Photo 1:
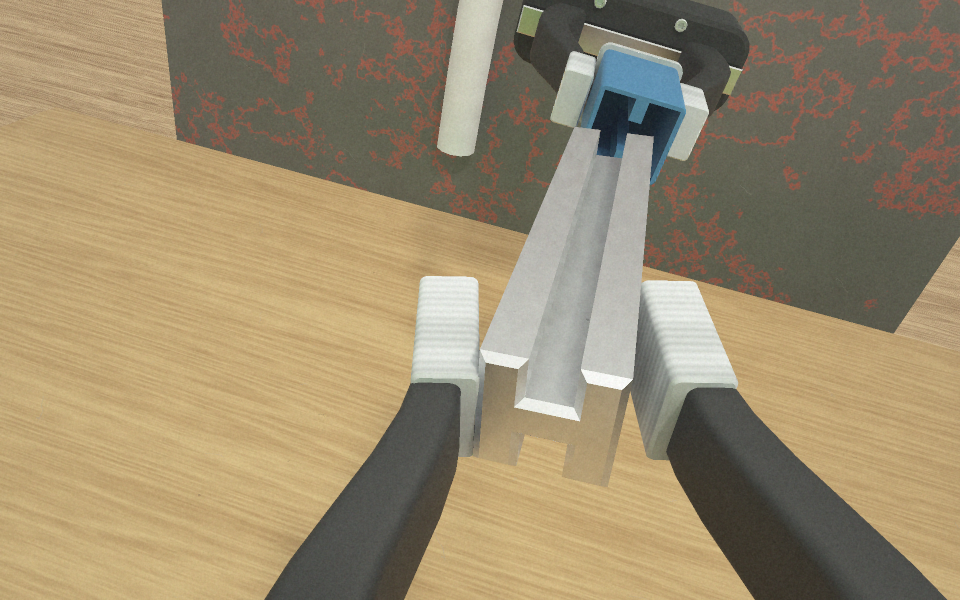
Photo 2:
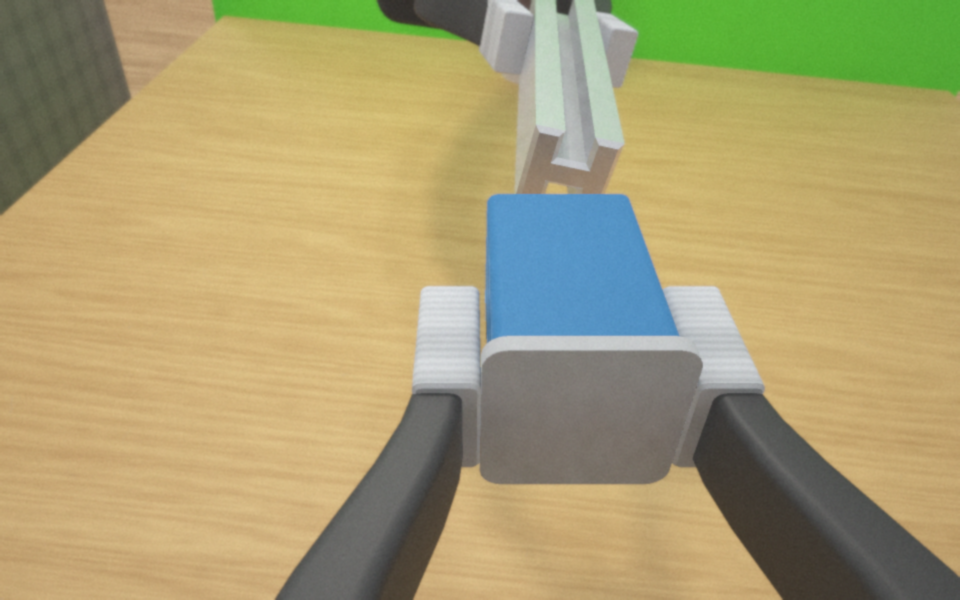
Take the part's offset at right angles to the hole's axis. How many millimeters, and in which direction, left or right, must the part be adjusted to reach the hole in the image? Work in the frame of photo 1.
5 mm, right

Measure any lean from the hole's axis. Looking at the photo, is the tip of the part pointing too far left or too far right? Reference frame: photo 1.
It's pointing too far right.

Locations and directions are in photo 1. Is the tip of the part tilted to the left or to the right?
The tip is tilted to the right.

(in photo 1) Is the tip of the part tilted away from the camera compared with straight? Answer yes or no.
yes

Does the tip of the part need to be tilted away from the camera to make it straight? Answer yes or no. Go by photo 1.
no

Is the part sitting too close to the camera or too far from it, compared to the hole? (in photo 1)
Too close

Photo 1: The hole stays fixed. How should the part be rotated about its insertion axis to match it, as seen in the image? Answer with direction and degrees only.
clockwise 11.1 degrees
